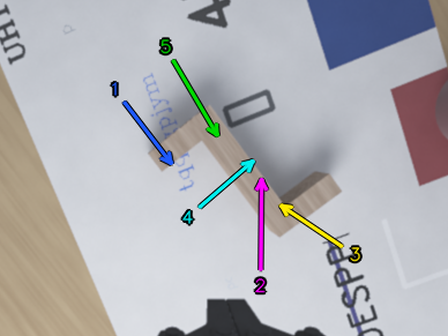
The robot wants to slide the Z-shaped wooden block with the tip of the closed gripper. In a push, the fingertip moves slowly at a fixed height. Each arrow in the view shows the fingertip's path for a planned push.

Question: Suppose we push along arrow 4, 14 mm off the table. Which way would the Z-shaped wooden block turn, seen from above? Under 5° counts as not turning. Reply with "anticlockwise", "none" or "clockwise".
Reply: none
